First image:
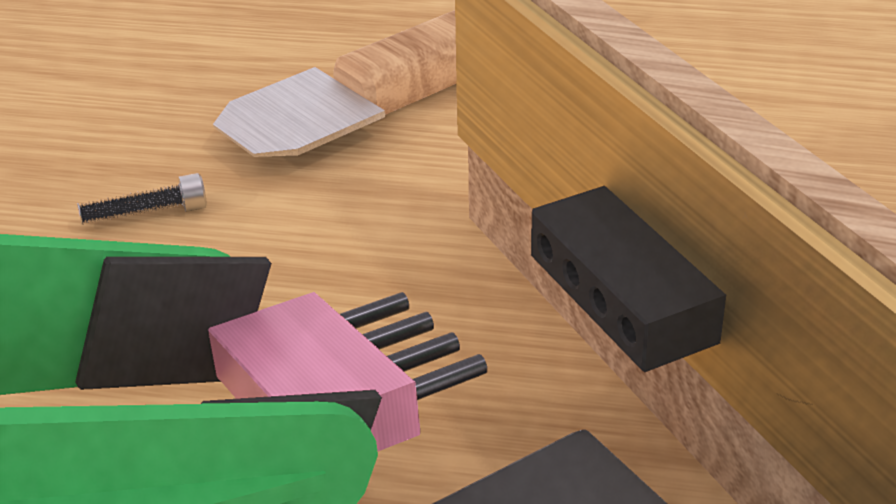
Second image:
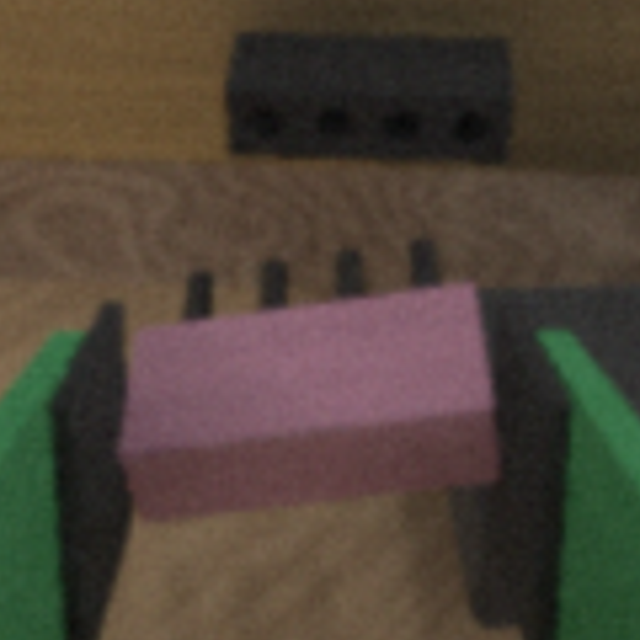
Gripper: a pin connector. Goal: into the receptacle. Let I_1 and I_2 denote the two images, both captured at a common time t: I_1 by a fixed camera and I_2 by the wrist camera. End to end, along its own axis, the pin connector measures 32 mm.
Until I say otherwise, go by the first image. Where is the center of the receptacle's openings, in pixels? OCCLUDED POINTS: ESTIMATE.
(584, 287)

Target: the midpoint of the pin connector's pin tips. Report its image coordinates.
(441, 331)

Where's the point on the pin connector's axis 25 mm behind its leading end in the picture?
(295, 384)

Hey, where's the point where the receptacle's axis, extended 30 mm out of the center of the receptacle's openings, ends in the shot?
(412, 348)

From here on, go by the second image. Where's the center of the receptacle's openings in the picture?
(368, 127)

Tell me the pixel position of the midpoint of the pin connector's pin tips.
(310, 264)

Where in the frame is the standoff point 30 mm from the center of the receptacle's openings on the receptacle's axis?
(362, 280)

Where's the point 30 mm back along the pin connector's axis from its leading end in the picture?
(311, 455)

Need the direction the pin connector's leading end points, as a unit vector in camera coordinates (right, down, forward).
[0.00, -0.61, 0.79]

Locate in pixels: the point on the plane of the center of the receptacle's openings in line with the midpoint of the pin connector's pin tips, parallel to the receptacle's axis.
(320, 155)

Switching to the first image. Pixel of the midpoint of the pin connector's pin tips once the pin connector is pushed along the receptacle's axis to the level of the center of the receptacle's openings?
(564, 288)

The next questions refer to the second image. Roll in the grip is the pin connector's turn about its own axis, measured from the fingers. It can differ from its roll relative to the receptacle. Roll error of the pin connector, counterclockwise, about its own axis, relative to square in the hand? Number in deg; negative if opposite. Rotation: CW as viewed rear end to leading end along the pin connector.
+10

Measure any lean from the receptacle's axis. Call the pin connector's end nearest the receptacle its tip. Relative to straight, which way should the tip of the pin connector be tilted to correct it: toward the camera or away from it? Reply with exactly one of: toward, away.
toward

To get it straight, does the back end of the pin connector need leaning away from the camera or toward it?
Away from the camera

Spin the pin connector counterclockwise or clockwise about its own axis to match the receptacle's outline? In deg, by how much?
Clockwise, 10°

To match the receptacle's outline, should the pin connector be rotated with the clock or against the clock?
with

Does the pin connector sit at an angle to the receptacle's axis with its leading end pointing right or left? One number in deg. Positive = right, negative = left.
-3

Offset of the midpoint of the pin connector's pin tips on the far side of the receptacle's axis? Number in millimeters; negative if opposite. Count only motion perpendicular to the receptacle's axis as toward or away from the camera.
+4.1

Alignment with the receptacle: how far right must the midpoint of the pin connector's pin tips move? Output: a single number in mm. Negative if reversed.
+5.4
